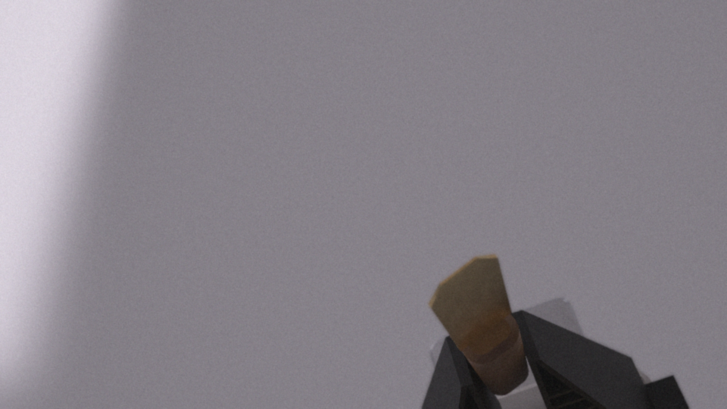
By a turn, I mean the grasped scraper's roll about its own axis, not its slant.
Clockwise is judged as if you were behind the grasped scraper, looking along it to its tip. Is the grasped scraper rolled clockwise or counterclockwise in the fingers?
clockwise
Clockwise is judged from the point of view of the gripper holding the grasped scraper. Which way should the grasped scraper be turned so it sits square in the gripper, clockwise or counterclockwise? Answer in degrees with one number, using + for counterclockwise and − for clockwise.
18
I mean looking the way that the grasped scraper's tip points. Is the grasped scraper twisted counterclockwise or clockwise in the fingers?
clockwise
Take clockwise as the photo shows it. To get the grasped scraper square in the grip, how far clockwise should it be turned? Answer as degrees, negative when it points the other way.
18
